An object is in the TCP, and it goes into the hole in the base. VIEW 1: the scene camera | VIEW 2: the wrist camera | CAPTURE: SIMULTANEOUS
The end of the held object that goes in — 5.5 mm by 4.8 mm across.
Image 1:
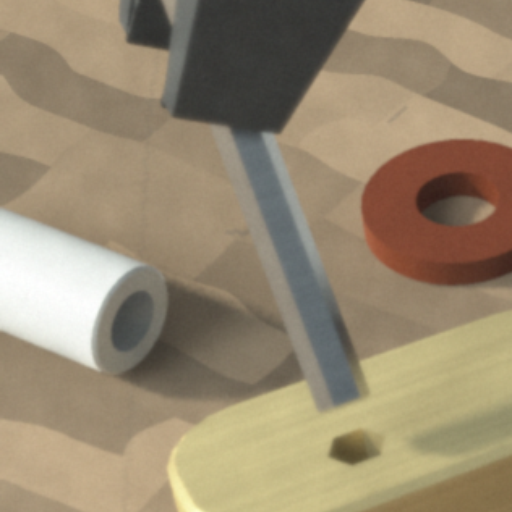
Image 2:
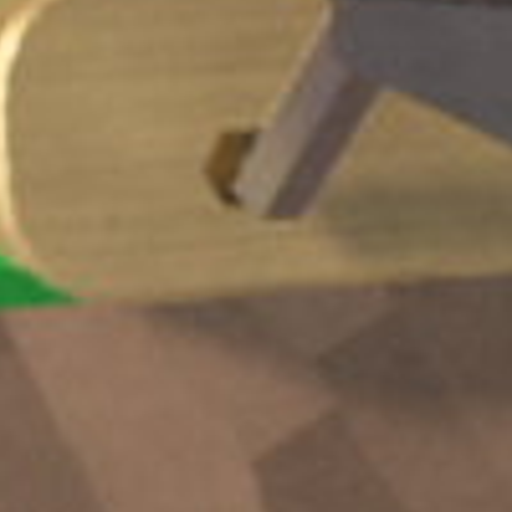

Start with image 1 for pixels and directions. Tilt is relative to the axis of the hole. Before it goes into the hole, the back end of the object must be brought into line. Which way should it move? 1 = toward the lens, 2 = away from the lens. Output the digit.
1
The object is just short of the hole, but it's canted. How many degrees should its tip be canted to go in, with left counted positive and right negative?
+8.8°
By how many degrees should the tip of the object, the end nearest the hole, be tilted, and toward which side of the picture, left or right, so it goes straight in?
8.8° to the left
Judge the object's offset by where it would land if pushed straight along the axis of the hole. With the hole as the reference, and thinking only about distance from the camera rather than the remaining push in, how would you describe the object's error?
Closer to the camera than the target
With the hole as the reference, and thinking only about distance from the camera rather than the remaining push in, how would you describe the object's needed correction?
Further from the camera
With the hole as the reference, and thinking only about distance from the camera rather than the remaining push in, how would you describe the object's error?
Closer to the camera than the target
